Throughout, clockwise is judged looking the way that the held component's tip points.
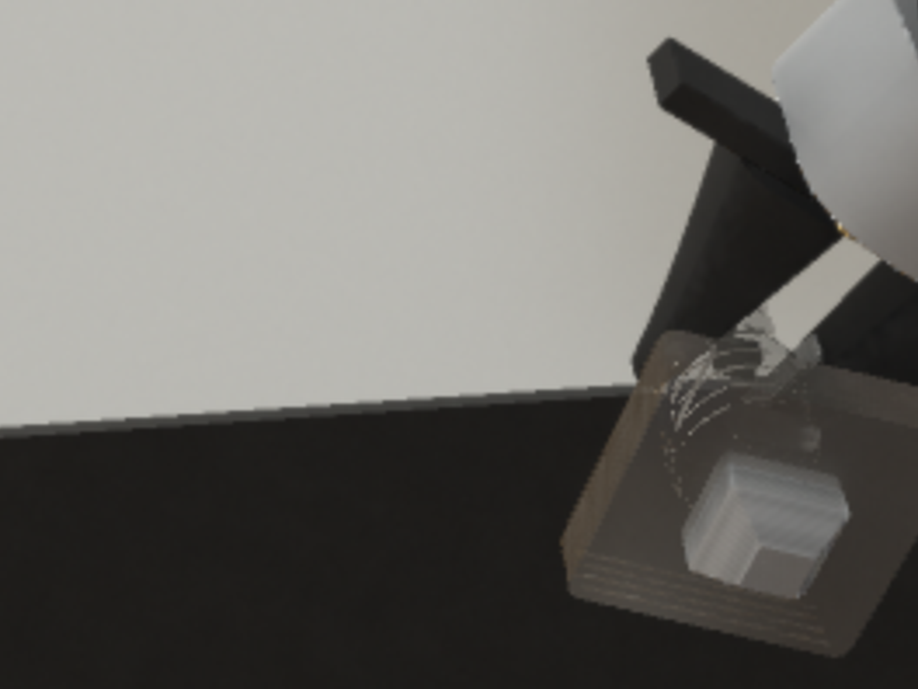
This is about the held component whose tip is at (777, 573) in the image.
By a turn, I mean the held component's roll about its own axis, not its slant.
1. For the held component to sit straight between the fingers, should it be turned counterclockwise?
Yes
